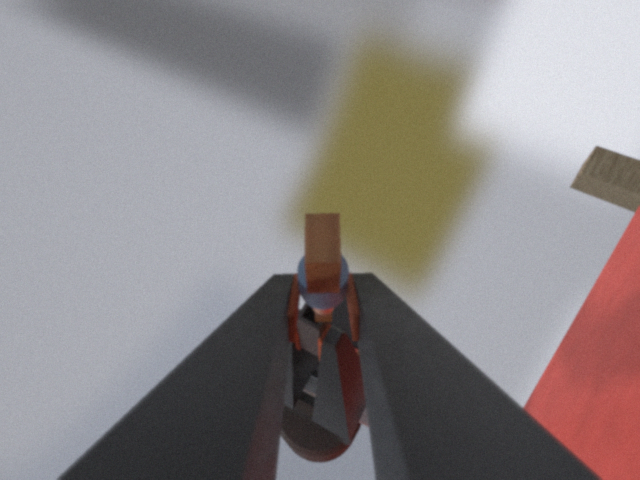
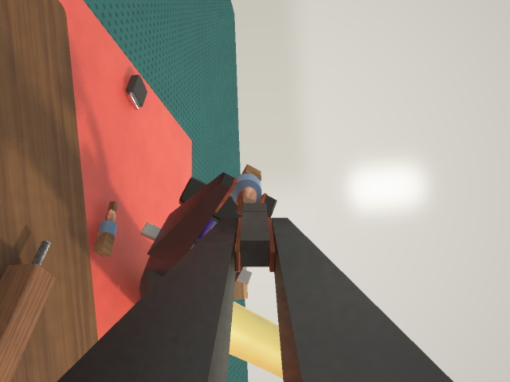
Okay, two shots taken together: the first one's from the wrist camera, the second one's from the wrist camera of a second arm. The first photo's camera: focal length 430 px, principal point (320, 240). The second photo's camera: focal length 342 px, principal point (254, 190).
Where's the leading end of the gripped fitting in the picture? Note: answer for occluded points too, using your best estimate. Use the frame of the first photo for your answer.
(323, 314)

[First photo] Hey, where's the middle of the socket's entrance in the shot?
(313, 313)

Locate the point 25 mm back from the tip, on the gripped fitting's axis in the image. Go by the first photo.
(323, 284)

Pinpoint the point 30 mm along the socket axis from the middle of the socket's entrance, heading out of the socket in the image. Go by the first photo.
(311, 277)

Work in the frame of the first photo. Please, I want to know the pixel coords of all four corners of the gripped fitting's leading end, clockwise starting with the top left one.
(315, 306), (331, 306), (331, 321), (315, 322)

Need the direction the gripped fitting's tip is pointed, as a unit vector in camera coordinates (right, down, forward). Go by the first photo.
[0.01, 0.51, 0.86]

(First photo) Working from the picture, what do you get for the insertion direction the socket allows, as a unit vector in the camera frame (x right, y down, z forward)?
[0.01, 0.51, 0.86]

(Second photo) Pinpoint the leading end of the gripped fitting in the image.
(245, 210)

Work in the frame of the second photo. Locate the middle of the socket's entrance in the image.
(254, 213)

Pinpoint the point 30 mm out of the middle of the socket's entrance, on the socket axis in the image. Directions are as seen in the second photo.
(254, 192)

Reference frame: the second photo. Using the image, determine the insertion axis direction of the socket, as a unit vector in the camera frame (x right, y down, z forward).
[0.00, 0.29, -0.96]

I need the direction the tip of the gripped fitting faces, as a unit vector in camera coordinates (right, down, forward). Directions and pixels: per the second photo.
[0.00, 0.29, -0.96]

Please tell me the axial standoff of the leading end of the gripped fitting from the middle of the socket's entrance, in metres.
0.0030

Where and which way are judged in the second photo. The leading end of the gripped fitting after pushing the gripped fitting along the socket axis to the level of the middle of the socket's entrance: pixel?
(245, 212)

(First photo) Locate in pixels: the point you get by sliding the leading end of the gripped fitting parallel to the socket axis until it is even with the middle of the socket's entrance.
(323, 317)

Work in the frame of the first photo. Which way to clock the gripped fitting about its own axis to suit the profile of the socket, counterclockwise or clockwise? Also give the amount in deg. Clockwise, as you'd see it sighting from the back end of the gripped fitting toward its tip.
29 deg clockwise

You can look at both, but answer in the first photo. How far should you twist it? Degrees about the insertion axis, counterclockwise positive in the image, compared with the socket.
-29

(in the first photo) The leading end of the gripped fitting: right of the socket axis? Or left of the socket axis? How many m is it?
0.0036 m right

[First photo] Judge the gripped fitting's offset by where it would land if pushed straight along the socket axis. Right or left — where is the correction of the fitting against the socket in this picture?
Left

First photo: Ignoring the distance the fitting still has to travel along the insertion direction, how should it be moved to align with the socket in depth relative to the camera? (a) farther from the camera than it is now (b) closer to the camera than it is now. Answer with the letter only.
a

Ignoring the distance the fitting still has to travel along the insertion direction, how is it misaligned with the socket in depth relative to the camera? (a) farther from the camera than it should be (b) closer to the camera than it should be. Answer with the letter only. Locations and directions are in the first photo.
b
